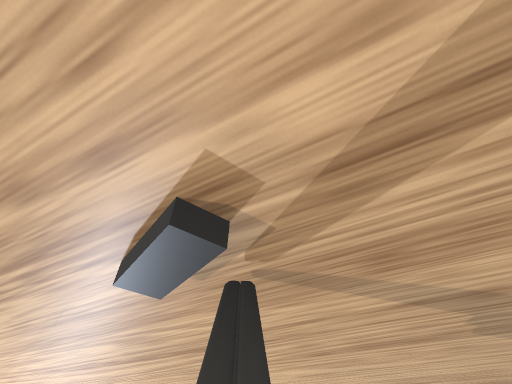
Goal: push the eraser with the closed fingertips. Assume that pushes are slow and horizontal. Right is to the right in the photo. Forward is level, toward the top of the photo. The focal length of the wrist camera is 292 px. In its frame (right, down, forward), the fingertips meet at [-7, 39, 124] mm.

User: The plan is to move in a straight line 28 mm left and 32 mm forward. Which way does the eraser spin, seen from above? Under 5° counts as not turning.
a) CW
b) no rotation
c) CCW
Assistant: c
